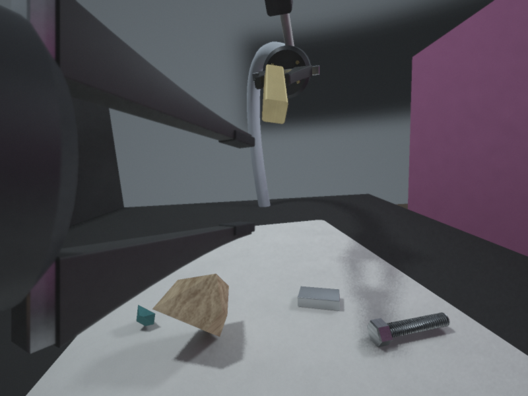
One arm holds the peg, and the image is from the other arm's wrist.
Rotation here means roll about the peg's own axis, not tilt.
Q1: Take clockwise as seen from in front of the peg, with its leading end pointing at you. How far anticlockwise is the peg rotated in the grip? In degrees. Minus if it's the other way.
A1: -17
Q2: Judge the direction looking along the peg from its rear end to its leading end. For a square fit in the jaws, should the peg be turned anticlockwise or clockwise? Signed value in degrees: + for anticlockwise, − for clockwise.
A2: -17
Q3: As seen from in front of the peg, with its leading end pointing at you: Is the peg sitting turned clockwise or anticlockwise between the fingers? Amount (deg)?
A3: 17° clockwise
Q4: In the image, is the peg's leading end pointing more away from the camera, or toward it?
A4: Toward
